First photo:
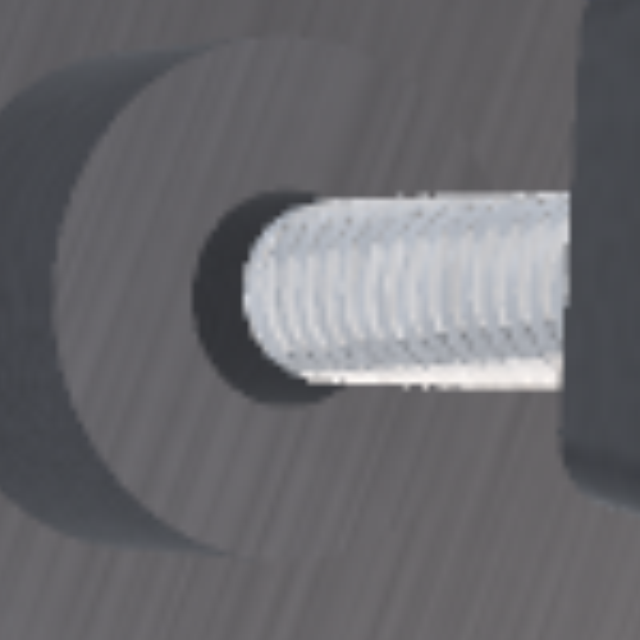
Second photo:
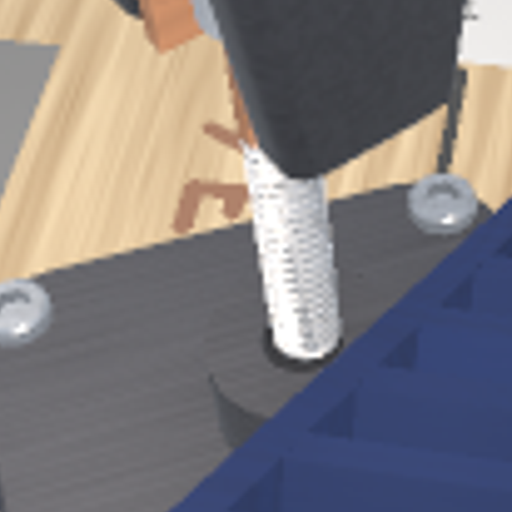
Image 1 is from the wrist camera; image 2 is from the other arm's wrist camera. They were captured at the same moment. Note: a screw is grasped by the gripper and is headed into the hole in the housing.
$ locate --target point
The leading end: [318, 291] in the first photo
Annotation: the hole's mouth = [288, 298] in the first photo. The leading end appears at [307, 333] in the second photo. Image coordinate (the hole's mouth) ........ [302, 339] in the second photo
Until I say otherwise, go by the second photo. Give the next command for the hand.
It's lined up and straight, so push it straight in.
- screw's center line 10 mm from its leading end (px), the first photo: [477, 290]
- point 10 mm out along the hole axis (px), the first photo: [444, 296]
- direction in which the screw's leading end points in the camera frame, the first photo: [-0.45, 0.00, 0.89]
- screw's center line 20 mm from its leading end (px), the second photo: [286, 182]
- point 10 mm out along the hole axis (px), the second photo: [292, 268]
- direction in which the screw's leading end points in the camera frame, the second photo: [-0.01, 0.58, 0.82]
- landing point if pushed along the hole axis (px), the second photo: [308, 341]
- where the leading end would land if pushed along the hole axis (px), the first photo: [301, 291]

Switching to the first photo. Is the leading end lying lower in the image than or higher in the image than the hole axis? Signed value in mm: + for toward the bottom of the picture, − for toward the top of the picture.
0
